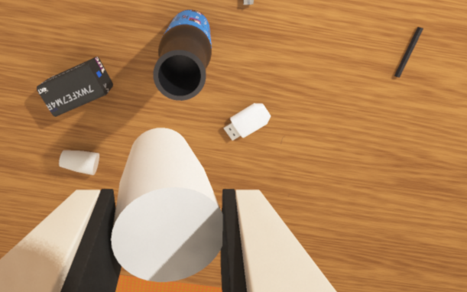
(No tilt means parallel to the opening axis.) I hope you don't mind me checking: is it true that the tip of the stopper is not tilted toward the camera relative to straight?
Yes
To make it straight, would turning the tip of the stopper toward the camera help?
Yes
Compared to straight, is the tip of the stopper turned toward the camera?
No
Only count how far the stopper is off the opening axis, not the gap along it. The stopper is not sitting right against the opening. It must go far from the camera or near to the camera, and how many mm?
Far from the camera, by 2 mm.
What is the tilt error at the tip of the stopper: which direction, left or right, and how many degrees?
Left, 10°
